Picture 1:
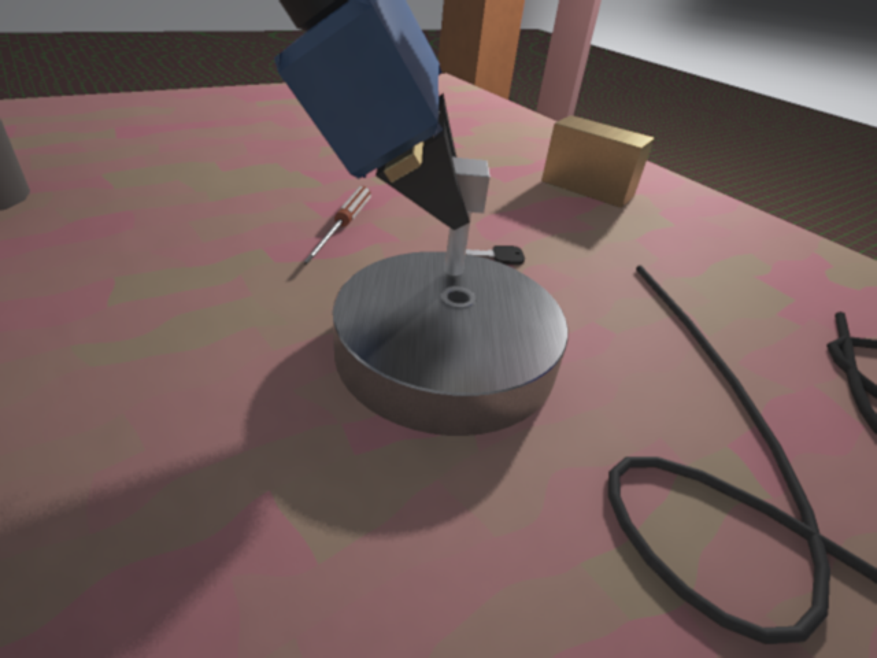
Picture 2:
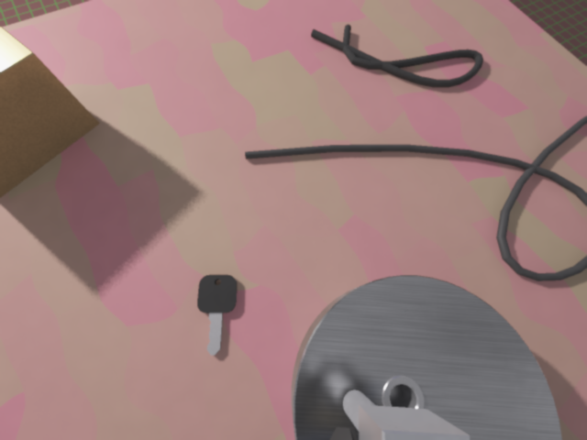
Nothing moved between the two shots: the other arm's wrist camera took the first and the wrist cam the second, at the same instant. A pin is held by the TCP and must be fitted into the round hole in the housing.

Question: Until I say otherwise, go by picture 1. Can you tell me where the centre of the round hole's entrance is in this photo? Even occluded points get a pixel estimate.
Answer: (458, 296)
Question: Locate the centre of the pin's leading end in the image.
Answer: (453, 270)
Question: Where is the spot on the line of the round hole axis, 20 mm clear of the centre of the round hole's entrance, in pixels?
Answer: (462, 265)
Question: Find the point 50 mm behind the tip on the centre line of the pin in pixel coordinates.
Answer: (464, 191)
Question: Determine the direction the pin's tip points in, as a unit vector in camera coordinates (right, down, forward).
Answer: [-0.10, 0.77, 0.63]
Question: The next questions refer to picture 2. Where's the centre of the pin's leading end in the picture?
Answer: (355, 404)
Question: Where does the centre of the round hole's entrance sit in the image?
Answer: (403, 399)
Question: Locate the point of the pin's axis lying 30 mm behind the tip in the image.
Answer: (378, 430)
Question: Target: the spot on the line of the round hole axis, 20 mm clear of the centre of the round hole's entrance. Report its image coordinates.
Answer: (425, 414)
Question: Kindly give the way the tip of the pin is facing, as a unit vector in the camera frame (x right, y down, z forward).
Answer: [-0.06, 0.32, 0.95]
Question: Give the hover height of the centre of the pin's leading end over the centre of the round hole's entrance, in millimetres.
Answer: 2.3 mm
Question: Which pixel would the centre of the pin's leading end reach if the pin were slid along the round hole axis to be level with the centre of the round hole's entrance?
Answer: (354, 402)
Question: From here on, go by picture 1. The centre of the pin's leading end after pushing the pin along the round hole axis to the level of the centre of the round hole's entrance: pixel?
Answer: (453, 273)
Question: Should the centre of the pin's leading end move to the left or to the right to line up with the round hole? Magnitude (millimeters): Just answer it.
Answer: right, 4.8 mm
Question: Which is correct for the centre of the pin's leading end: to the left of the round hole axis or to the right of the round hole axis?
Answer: left
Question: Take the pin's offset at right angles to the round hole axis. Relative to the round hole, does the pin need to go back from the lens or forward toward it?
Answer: Forward toward the lens, 23.3 mm.
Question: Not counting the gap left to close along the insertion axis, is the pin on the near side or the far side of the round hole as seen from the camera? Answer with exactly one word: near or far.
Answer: far
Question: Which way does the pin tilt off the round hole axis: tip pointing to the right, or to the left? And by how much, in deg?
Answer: 0 degrees
